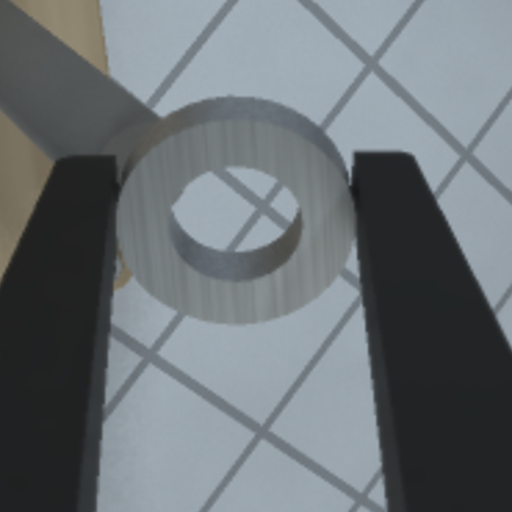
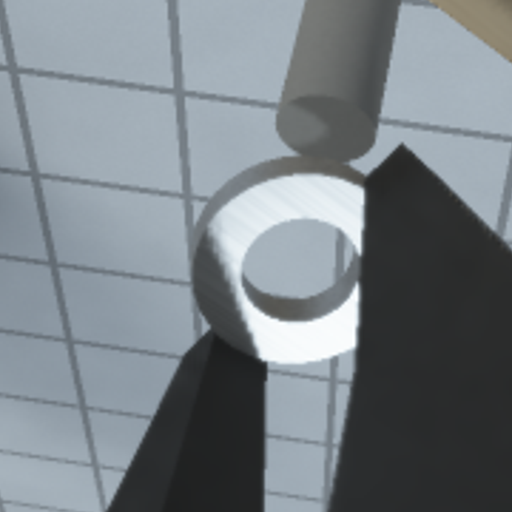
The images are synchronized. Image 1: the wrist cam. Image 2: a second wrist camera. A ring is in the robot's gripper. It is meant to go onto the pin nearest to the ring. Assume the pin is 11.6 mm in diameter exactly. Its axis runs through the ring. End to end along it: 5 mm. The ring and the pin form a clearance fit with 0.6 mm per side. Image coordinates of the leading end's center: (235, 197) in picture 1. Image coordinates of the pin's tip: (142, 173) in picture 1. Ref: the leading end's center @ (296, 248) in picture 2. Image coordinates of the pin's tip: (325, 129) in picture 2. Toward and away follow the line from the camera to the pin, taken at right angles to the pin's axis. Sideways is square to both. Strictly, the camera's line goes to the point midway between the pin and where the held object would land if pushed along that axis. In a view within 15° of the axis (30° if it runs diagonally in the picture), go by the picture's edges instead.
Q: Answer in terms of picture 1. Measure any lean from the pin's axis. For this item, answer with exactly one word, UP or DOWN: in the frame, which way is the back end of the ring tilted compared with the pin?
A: DOWN

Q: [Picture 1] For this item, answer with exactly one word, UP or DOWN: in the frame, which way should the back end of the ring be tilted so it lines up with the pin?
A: UP

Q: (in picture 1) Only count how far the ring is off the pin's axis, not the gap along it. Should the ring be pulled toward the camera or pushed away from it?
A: pulled

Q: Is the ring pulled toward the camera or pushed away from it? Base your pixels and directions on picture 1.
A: pushed

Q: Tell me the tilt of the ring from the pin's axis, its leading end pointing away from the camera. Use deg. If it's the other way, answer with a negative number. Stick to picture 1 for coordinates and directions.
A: 16

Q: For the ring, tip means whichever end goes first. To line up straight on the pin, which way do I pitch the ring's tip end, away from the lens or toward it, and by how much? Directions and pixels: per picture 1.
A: Toward the lens, 16°
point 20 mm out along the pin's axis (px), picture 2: (293, 275)
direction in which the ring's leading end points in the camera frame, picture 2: [-0.16, -0.38, 0.91]
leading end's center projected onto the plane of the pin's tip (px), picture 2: (317, 152)
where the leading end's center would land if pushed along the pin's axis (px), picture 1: (172, 146)

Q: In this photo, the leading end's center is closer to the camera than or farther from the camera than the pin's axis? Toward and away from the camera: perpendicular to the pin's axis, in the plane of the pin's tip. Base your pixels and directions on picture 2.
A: farther

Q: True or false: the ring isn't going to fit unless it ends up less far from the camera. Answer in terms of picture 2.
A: True
